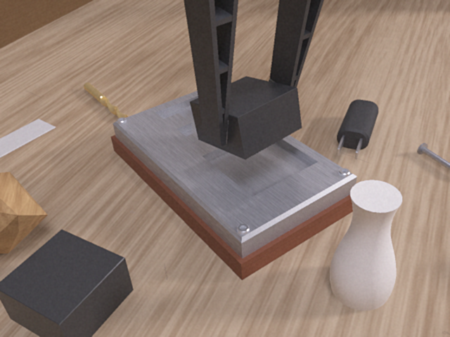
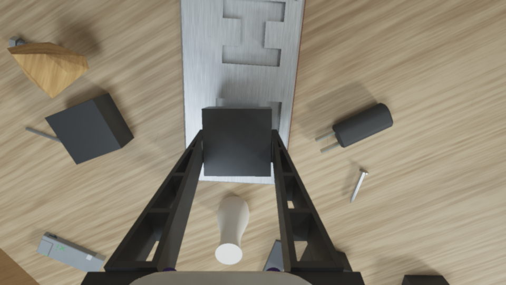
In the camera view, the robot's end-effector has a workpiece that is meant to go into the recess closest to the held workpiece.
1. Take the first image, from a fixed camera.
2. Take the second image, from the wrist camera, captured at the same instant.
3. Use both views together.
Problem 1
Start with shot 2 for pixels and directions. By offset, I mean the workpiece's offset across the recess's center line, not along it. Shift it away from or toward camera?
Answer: Away
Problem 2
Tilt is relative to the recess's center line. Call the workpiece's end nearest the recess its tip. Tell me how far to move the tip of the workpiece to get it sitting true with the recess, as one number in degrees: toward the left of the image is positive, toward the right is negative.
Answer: 2°
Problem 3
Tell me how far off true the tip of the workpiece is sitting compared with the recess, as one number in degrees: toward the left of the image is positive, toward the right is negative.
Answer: -2°
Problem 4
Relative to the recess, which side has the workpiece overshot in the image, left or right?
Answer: Left
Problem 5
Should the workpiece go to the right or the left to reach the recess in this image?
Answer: The right
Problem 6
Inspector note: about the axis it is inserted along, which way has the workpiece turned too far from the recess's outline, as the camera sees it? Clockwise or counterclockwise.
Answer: counterclockwise
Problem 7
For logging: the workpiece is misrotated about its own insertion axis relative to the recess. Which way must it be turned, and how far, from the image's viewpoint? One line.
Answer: clockwise 3 degrees
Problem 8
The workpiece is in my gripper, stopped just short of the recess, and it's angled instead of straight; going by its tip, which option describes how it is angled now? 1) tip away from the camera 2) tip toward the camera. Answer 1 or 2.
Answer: 1
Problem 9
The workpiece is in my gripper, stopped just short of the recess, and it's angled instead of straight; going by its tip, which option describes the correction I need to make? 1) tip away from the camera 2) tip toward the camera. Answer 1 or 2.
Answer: 2
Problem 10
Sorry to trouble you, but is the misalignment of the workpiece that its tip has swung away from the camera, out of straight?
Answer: Yes
